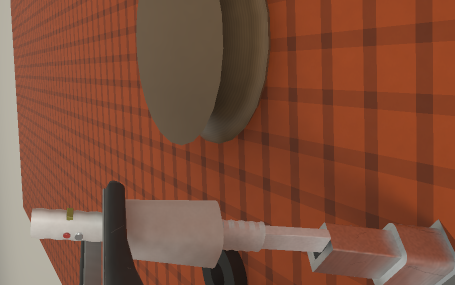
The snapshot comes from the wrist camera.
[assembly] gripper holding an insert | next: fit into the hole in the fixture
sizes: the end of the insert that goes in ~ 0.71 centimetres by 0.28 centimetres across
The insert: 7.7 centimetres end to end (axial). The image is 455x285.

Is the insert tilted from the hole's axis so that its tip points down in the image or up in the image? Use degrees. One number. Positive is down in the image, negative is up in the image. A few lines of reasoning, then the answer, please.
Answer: Tip at (324, 241)
50 mm back along its center line: (137, 229)
If it were straight, that would be at (138, 219)
The difference has a component of 10.4 px down in the image
At about 3.96 px/mm, that's 10.4 / 3.96 = 2.6 mm
Its tail end leans asin(2.6 / 50) = 3° that way, so its tip points up in the image
So: -3

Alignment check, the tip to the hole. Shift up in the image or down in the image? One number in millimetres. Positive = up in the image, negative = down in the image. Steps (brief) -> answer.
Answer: Tip at (324, 241), hole at (318, 247)
Gap along the axis ≈ 0.4 mm
Pushed straight in, it lands at (326, 241)
Its miss has a component of 7.2 px up in the image
Scale that way ≈ 3.84 px/mm
Offset = 7.2 / 3.84 = 1.9 mm
So: -1.9

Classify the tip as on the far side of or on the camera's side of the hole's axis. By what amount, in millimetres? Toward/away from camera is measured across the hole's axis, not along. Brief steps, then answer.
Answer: Tip at (324, 241), hole at (318, 247)
Gap along the axis ≈ 0.4 mm
Pushed straight in, it lands at (326, 241)
Its miss has a component of 7.4 px towards the camera
Scale that way ≈ 1.91 px/mm
Offset = 7.4 / 1.91 = 3.9 mm
So: 3.9 mm to the camera's side

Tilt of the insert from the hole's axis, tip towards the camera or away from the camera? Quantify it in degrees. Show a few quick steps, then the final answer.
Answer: If it were straight, the insert would be seen about 62° from end-on
It's seen about 64° from end-on
Its tail end leans 64 - 62 = 2° away from the camera, so its tip points towards the camera
So: 2° towards
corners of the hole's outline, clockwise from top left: (323, 234), (326, 245), (314, 259), (311, 249)
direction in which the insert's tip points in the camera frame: [1.00, 0.07, 0.05]
